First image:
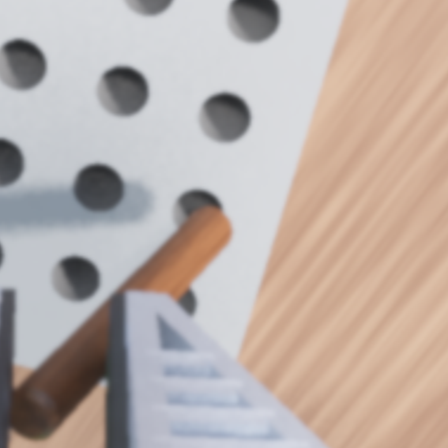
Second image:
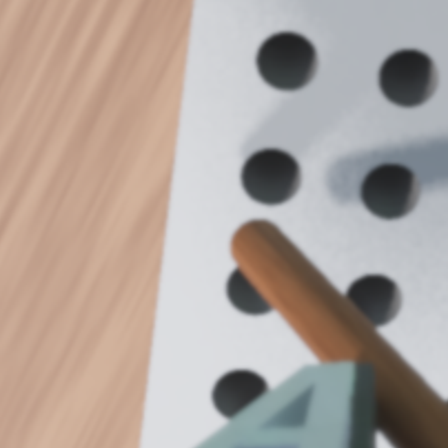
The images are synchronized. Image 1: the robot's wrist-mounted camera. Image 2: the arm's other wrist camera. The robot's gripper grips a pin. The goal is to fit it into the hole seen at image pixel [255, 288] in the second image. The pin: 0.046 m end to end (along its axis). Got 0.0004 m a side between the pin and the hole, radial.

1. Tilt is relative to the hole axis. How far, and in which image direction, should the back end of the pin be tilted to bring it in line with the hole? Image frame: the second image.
16° to the left

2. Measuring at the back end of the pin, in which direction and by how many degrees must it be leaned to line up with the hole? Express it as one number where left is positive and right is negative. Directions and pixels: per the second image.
+16°

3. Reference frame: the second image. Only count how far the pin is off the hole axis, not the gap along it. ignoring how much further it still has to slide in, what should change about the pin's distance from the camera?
make it farther
